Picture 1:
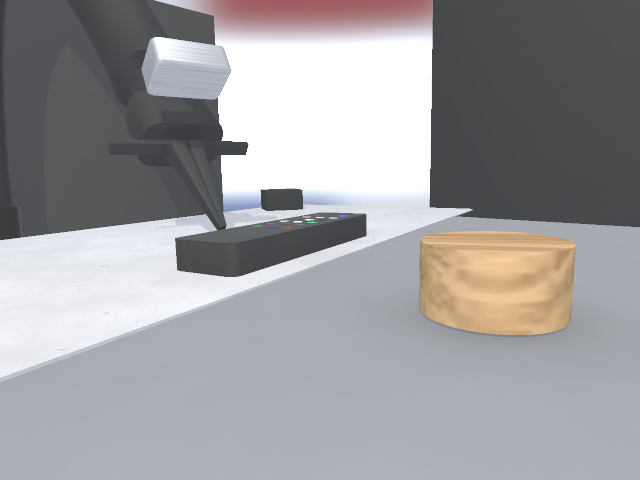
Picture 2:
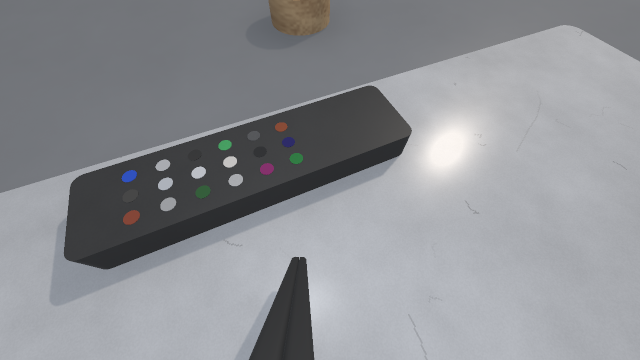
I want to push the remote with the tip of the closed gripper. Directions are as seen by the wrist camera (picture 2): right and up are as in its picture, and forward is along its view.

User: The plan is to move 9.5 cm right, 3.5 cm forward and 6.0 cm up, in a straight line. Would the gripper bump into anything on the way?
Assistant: No.

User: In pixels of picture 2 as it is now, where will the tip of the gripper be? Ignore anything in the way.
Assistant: [468, 137]

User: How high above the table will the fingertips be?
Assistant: 1.2 cm

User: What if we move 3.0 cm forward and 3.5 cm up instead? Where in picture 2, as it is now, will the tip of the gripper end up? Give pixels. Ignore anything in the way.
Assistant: [304, 180]

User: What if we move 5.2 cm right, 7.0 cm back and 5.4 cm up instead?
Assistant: [617, 54]

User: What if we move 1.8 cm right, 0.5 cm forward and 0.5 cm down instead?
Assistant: [339, 270]
